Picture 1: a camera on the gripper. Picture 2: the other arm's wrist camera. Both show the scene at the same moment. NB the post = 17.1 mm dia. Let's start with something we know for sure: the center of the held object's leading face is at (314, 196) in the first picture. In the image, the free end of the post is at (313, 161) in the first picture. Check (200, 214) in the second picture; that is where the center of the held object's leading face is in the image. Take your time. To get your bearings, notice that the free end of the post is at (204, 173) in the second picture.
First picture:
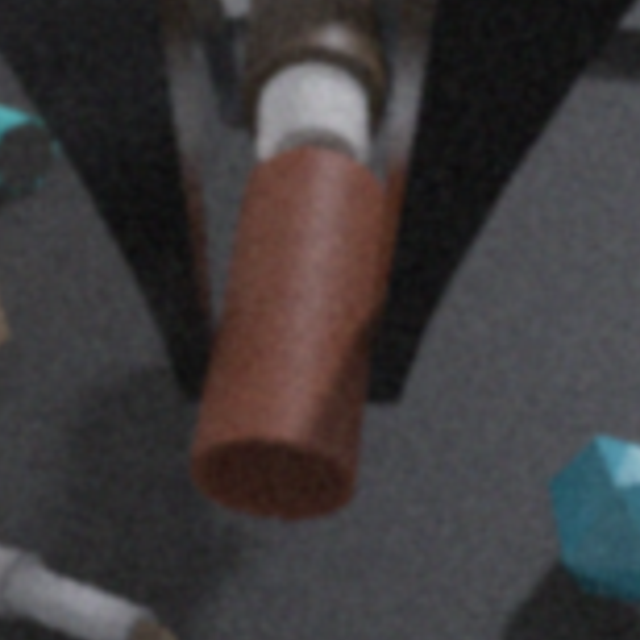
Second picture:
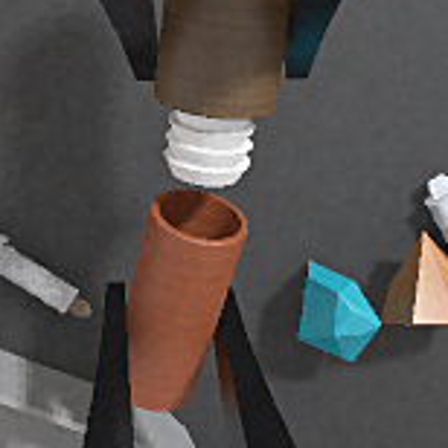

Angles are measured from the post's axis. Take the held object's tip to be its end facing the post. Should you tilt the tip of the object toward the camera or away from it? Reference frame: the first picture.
away
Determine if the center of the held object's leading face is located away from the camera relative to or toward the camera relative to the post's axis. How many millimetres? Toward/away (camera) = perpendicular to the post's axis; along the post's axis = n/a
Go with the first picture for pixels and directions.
toward, 0.2 mm
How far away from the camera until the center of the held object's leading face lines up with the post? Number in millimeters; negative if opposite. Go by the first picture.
0.2
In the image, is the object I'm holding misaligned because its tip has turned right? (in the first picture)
Yes
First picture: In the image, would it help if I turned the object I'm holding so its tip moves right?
No
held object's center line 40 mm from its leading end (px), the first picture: (280, 426)
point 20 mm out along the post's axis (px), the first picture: (314, 246)
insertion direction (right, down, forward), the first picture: [0.01, -0.84, 0.53]
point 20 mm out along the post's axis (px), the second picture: (193, 261)
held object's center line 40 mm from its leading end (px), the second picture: (159, 357)
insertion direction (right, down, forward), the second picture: [0.13, -0.92, -0.38]
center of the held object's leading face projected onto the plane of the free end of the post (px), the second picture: (205, 173)
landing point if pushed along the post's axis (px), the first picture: (314, 160)
